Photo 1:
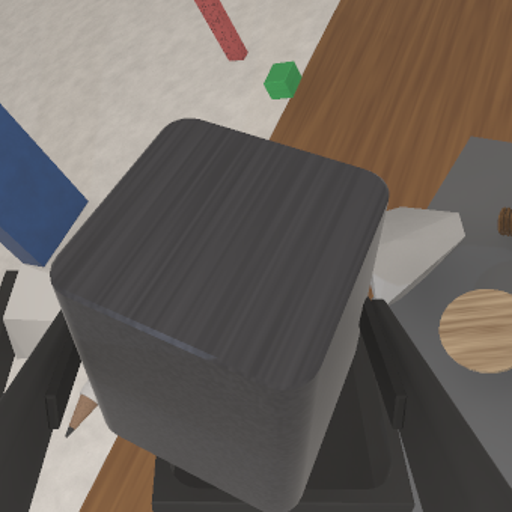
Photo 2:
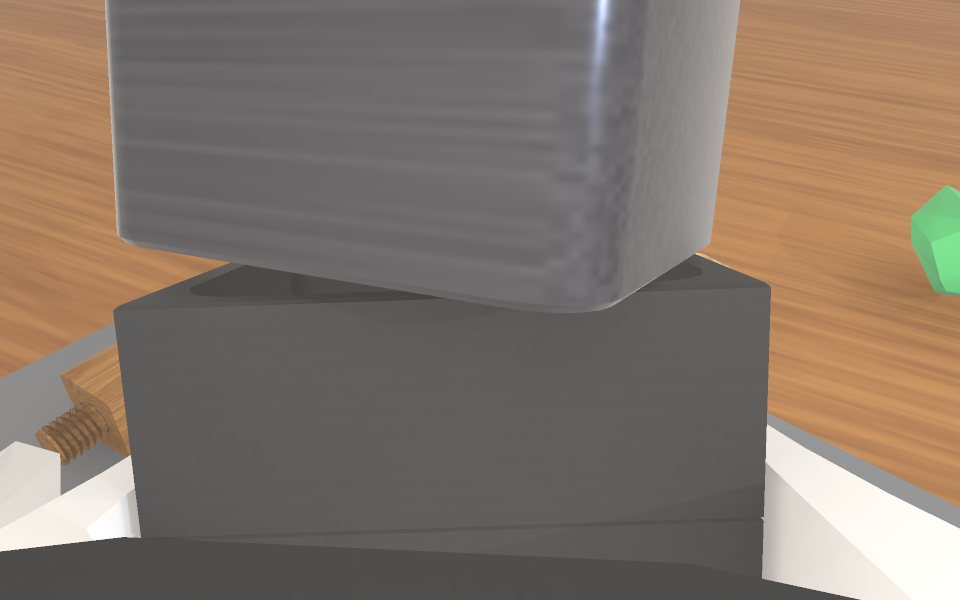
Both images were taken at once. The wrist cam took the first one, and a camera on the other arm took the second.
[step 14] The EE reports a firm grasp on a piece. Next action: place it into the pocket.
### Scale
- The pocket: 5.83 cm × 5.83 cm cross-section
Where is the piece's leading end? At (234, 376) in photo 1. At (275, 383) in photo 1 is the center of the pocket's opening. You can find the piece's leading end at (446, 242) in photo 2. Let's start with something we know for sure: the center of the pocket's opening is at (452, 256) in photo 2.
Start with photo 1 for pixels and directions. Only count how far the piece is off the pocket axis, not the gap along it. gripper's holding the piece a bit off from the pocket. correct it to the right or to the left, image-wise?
to the right
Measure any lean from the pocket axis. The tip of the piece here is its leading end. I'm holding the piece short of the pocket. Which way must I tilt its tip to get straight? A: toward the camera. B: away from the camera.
A
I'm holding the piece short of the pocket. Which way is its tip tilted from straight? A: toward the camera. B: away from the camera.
B
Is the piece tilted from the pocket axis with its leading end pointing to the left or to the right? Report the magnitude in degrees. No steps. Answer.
2° right
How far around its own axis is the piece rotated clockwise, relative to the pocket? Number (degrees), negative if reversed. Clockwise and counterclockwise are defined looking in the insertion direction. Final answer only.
+26
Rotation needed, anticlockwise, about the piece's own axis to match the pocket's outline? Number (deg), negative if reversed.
+26
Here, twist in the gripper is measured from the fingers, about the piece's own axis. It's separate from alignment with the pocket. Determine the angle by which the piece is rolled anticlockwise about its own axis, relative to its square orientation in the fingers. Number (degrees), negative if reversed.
-26
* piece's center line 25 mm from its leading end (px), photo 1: (232, 330)
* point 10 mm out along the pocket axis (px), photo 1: (277, 363)
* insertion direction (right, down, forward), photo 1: [-0.02, 0.78, 0.62]
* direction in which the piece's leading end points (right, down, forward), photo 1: [0.03, 0.72, 0.69]
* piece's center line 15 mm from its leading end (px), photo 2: (452, 119)
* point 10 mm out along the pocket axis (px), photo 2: (449, 185)
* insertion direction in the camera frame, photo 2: [0.04, 0.98, 0.17]
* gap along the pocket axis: 3.2 mm
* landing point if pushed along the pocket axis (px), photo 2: (447, 267)
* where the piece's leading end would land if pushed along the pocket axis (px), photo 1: (234, 382)
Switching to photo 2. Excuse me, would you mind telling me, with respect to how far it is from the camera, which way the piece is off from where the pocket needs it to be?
Too near the camera
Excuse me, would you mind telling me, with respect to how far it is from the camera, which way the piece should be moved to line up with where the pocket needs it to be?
Farther from the camera
